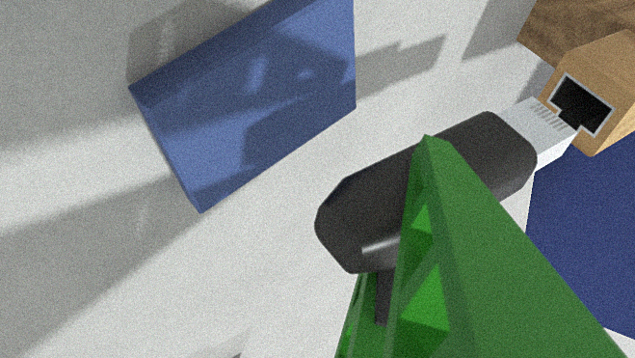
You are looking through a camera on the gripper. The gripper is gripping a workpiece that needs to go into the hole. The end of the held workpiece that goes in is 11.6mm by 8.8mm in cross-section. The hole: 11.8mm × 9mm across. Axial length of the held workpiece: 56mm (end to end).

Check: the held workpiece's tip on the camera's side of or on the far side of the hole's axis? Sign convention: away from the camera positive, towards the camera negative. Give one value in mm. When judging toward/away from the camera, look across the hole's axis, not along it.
1.7
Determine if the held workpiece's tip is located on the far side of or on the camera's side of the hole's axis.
far side
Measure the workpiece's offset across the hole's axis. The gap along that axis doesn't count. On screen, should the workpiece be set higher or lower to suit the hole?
higher
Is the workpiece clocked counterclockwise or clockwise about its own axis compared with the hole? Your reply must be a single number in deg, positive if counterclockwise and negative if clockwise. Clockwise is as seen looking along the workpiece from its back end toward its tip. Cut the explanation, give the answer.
-1
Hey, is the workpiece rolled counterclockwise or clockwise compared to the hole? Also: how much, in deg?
clockwise, 1 degree
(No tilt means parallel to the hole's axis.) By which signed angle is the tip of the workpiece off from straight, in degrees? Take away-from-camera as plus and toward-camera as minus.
-4°
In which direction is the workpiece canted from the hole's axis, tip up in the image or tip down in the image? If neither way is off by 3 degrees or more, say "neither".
neither
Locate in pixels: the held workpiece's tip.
(547, 125)
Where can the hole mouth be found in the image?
(579, 104)
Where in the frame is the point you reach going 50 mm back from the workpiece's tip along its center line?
(364, 224)
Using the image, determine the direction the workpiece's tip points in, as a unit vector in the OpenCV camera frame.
[0.77, -0.38, 0.52]
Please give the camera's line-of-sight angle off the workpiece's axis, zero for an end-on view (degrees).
38 degrees
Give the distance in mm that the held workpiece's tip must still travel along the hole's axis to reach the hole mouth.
10.9 mm
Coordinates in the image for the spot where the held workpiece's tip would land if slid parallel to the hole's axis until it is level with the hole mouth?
(575, 111)
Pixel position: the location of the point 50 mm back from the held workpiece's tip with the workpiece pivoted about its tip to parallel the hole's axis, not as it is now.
(373, 214)
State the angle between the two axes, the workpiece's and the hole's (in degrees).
4 degrees
